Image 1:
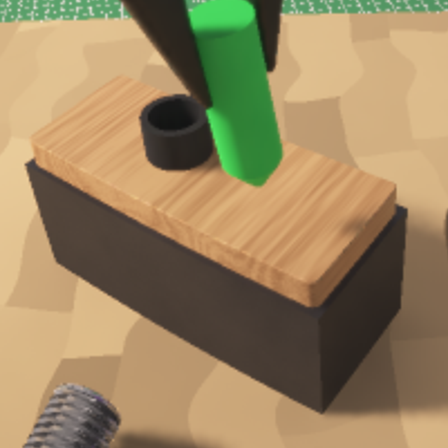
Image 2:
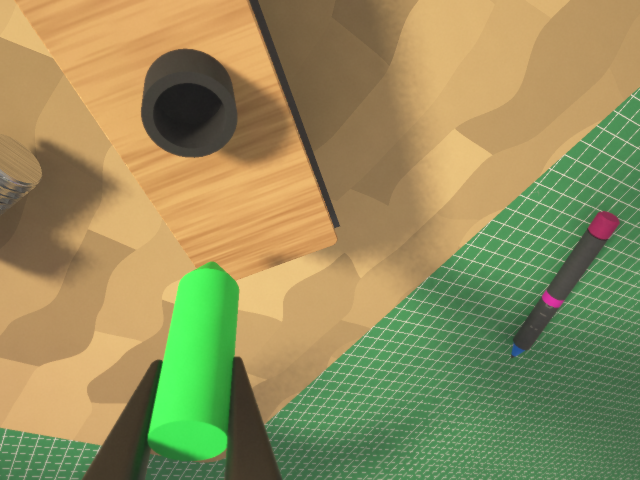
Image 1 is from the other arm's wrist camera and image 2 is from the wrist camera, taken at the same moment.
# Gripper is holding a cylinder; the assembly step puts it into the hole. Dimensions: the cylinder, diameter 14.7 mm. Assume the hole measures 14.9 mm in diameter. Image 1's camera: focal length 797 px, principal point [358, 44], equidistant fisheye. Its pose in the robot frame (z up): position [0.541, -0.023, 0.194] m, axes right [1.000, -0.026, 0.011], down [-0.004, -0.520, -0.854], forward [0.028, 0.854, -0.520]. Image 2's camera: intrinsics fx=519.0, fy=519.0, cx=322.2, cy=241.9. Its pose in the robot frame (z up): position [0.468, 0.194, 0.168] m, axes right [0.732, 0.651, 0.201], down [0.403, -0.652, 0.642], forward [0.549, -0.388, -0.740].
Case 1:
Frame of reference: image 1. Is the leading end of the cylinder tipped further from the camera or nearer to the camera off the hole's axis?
Further
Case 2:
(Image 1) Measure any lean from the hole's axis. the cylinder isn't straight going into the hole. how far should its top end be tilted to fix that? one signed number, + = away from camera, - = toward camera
+4°
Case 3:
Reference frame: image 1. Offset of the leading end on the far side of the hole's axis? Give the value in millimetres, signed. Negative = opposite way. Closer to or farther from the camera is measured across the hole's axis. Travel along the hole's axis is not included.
-35
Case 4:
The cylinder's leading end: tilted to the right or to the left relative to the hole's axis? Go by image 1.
Right
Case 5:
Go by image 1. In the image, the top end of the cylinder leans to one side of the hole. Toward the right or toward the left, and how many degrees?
Toward the left, 7°
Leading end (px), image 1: [258, 182]
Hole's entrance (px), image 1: [174, 114]
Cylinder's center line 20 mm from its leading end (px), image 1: [243, 120]
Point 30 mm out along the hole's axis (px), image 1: [161, 19]
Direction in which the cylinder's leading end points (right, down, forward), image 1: [0.09, 0.80, 0.59]
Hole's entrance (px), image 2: [190, 117]
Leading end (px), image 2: [212, 265]
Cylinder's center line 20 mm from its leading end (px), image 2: [204, 326]
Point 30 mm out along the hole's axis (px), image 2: [192, 200]
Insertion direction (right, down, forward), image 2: [-0.20, -0.64, 0.74]
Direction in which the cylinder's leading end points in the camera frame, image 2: [-0.07, -0.65, 0.76]
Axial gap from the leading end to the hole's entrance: 2 mm
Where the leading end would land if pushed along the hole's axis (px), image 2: [211, 259]
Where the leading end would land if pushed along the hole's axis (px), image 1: [259, 190]
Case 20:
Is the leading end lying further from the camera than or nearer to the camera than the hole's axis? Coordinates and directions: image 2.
Further
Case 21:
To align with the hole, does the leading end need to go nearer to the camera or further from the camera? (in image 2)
Nearer
